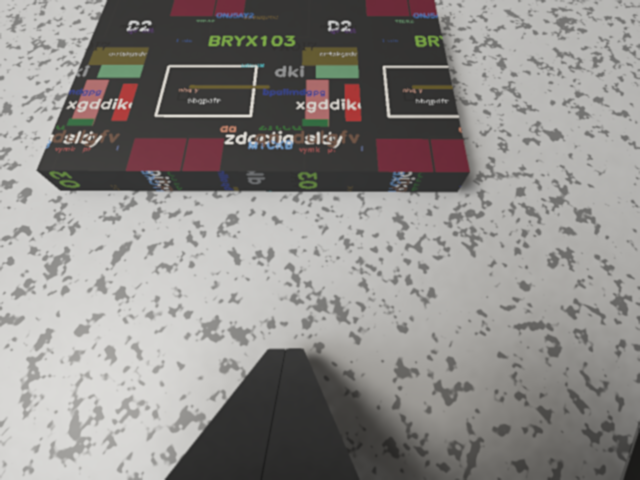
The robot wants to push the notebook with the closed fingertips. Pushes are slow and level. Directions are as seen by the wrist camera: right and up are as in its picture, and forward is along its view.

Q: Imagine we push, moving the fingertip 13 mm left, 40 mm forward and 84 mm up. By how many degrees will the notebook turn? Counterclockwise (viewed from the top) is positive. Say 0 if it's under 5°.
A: 0
